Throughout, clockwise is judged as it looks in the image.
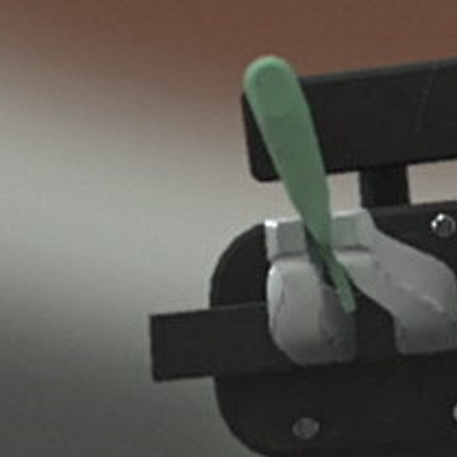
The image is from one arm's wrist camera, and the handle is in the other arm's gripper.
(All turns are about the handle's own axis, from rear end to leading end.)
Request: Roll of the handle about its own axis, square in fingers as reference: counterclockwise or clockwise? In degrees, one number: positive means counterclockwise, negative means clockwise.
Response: 16.6

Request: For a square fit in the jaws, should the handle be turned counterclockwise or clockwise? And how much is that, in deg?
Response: 16.6° clockwise
